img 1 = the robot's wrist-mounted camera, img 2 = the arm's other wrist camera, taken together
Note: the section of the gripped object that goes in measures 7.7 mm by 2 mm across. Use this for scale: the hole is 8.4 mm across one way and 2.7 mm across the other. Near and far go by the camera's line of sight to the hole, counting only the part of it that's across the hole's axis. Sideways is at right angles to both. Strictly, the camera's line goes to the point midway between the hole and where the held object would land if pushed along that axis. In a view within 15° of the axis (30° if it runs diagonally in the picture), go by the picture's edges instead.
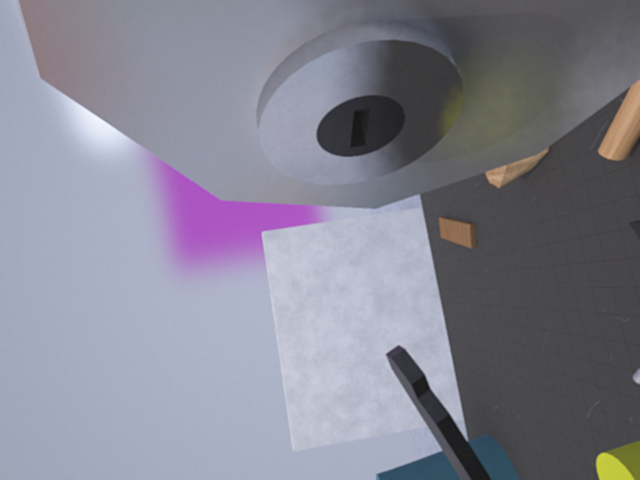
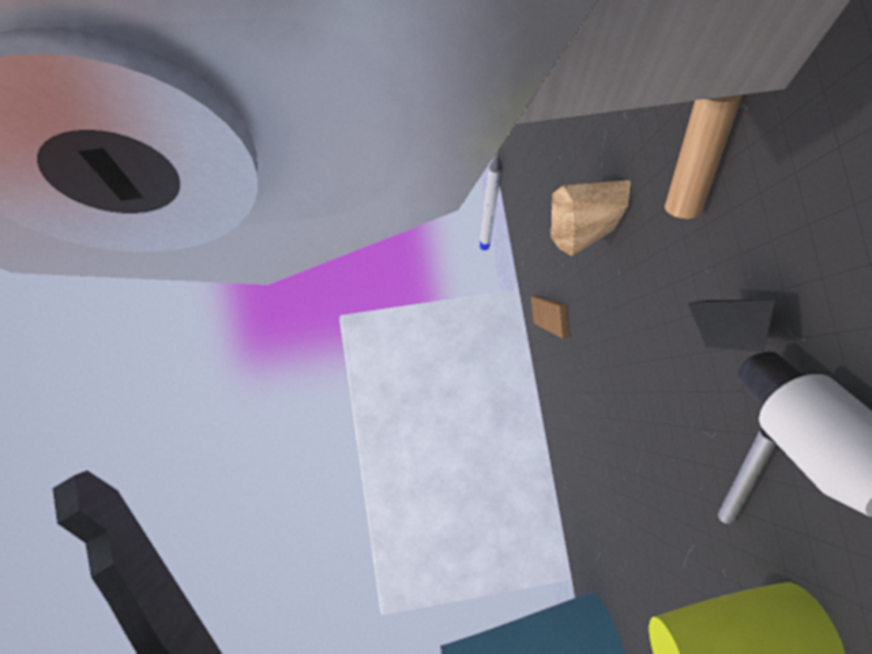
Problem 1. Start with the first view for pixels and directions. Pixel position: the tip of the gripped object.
(395,351)
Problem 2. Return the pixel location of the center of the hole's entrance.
(360,129)
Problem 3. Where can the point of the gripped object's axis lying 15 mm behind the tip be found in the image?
(458,453)
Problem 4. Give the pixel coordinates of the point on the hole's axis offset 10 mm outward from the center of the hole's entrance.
(375,184)
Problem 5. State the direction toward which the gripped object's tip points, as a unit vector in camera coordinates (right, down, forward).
[-0.53, -0.85, -0.02]
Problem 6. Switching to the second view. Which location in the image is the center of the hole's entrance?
(112,175)
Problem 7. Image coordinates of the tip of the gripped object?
(70,478)
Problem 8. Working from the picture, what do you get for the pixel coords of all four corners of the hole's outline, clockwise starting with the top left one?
(76,150), (103,147), (144,197), (121,200)
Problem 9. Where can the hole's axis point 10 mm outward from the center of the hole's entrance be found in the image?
(105,251)
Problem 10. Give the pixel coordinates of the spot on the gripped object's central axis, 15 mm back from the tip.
(159,617)
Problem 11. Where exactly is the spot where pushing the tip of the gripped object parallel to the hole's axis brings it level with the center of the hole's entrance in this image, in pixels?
(102,190)
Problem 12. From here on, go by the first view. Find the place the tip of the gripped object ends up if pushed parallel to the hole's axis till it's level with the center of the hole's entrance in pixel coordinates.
(344,139)
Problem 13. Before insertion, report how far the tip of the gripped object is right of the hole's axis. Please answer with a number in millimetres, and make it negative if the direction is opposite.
-3
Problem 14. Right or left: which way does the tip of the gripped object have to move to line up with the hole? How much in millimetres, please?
right, 3 mm
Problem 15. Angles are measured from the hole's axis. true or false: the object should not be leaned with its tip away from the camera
false
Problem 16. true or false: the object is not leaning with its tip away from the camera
true
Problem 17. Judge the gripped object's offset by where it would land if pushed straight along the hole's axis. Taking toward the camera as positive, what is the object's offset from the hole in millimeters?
-2 mm
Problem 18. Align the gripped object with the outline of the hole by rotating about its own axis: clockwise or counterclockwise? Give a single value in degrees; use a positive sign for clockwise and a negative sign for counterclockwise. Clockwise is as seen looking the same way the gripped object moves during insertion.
0
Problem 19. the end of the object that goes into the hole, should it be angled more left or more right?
right
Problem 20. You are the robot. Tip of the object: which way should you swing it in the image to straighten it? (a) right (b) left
a
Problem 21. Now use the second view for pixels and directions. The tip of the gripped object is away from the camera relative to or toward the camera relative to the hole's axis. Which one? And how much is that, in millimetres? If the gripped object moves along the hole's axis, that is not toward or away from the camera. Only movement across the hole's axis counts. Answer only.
away, 3 mm
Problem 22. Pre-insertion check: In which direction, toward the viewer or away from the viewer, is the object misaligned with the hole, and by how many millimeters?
Away from the viewer, 3 mm
